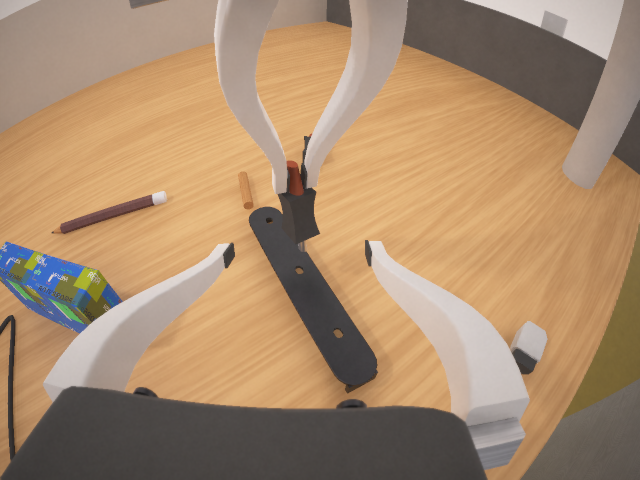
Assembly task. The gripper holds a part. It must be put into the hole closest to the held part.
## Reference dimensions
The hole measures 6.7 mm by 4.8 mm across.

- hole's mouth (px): (299, 269)
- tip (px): (302, 249)
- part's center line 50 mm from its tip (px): (293, 179)
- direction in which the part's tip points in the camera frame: [0.07, 0.75, 0.66]
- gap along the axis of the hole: 17.7 mm
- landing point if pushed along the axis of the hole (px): (303, 266)
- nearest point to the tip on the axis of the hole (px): (298, 252)
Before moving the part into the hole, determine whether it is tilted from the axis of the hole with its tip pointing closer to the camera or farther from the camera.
closer
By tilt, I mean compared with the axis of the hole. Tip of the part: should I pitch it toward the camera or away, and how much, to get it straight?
Away, 8°
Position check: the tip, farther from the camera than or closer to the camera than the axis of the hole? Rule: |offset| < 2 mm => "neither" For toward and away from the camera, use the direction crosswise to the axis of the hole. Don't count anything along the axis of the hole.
farther
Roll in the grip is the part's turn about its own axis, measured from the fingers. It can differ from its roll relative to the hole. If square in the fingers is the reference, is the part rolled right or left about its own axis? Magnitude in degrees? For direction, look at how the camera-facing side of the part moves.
Unclear from this view: probably between 4° left and 26° right. A closer look or another angle would help.
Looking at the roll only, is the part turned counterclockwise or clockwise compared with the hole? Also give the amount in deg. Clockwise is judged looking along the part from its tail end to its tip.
Hard to tell from this view: probably between 4° clockwise and 26° counterclockwise. A closer look or another angle would help.
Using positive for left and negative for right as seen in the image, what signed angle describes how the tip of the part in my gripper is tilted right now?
-4°
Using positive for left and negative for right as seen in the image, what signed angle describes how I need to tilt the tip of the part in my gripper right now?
4°
